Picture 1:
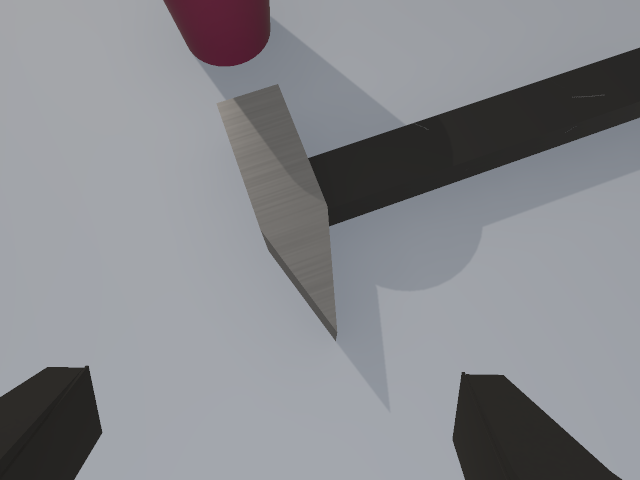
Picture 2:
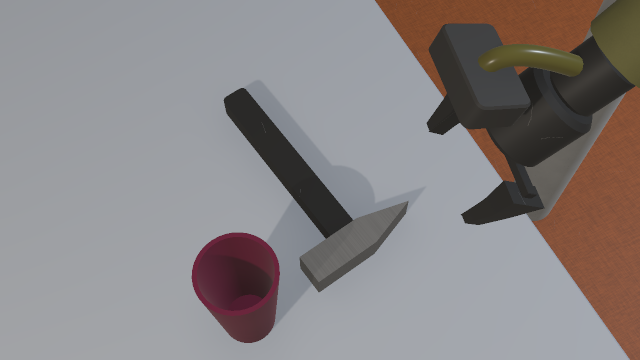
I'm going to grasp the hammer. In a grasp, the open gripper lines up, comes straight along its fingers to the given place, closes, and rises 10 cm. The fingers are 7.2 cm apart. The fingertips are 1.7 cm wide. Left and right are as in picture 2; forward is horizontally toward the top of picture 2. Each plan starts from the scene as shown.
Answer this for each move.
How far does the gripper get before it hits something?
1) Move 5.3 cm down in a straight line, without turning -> All the way
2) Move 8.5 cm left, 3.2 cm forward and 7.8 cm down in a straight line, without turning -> About 9.0 cm
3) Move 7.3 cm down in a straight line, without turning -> All the way
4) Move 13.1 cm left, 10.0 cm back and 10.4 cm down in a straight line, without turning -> About 10.9 cm
